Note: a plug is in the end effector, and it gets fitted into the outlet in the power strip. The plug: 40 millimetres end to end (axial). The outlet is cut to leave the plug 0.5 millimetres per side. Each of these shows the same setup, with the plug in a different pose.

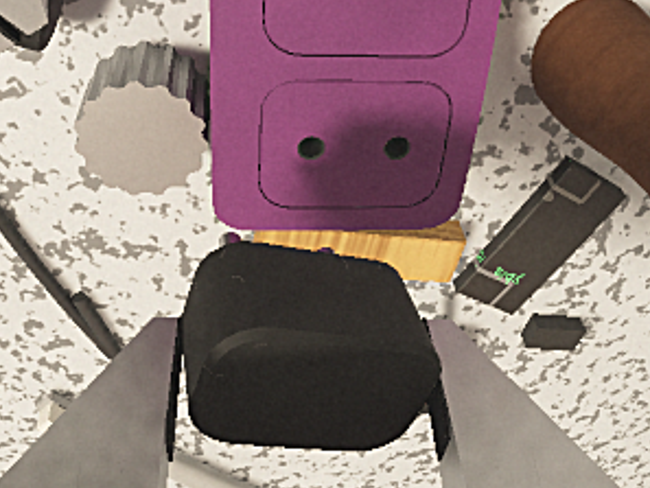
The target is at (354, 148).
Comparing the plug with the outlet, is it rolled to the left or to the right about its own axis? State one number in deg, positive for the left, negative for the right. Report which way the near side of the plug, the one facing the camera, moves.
-16

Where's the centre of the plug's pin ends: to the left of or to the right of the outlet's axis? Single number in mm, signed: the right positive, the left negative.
-18.6

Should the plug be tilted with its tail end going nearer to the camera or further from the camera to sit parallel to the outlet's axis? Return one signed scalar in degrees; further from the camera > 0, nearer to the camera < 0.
+4

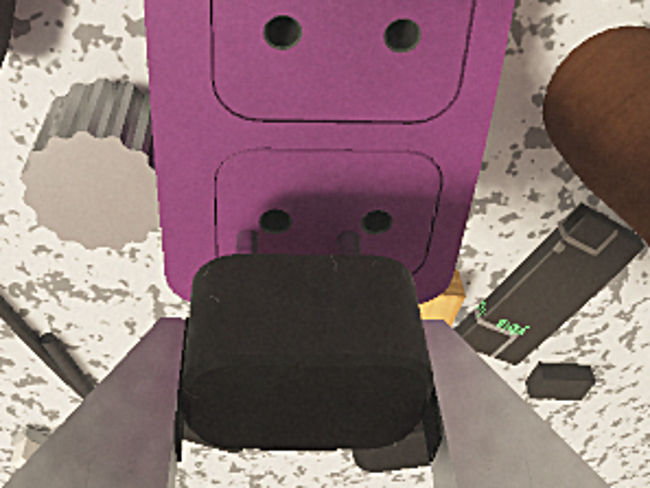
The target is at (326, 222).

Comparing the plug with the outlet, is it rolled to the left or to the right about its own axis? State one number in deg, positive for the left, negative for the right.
0

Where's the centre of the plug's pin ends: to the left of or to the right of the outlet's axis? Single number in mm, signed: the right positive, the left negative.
-5.5

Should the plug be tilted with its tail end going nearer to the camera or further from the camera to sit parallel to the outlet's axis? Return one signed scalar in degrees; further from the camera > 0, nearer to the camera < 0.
0

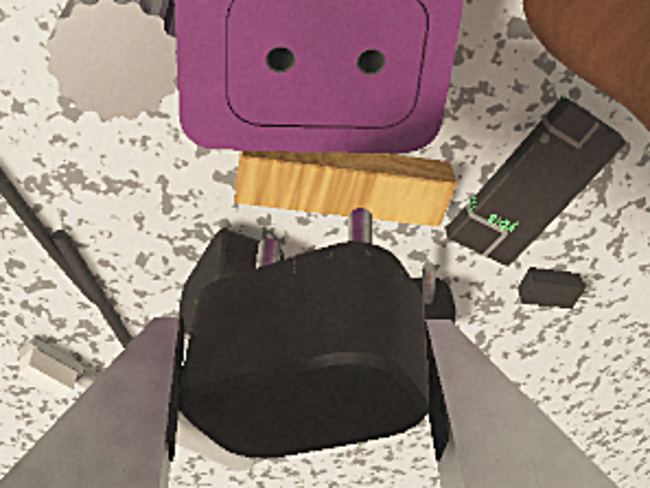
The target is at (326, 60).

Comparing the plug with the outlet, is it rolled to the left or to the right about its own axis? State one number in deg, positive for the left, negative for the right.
+32

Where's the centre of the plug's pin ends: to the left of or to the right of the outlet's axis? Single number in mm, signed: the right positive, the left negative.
-6.3

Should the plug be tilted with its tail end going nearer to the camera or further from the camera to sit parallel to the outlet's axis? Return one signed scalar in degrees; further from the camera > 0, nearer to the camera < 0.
-4
